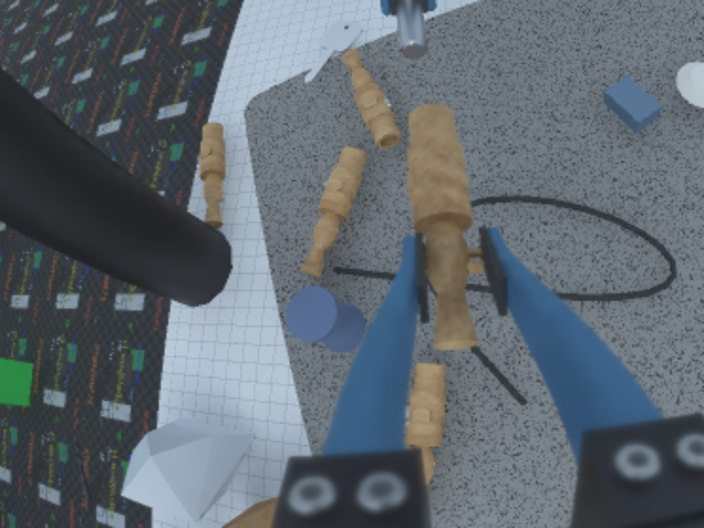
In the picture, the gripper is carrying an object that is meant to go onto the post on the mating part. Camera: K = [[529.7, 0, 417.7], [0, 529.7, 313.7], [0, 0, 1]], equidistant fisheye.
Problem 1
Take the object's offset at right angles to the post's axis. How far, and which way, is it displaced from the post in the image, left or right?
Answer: 3.4 mm right
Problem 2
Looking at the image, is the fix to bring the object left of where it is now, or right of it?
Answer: The fix is to bring it left.
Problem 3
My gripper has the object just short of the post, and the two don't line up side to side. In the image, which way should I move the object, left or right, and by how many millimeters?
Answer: Left, 3.4 mm
